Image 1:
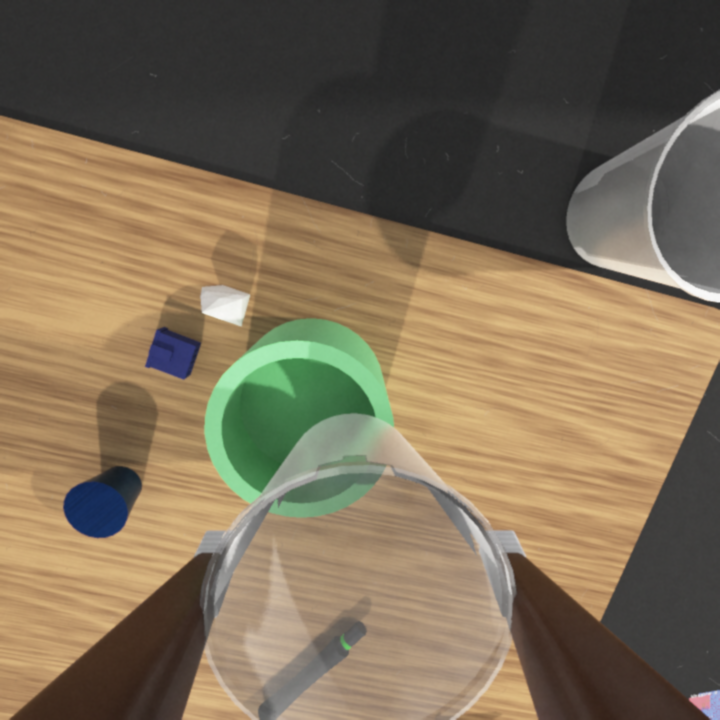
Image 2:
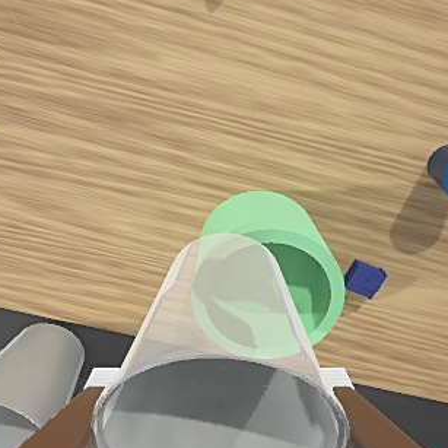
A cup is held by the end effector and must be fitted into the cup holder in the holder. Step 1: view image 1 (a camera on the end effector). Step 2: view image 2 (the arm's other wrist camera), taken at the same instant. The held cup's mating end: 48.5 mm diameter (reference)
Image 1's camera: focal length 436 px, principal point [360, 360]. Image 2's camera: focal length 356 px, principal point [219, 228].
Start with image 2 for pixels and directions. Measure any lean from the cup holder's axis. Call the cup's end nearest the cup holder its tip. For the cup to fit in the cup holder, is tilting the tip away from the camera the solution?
Yes
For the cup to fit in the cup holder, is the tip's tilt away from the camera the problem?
No
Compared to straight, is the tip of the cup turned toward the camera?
Yes
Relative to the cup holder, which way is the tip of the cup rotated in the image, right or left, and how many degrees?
Right, 2 degrees
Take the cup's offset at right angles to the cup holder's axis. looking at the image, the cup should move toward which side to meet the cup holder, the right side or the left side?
the right side
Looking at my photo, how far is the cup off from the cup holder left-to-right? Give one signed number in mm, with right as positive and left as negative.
-18.2 mm
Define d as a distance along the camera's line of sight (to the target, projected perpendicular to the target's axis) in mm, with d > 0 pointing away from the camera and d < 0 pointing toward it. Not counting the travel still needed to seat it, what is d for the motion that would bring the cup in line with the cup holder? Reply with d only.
16.4
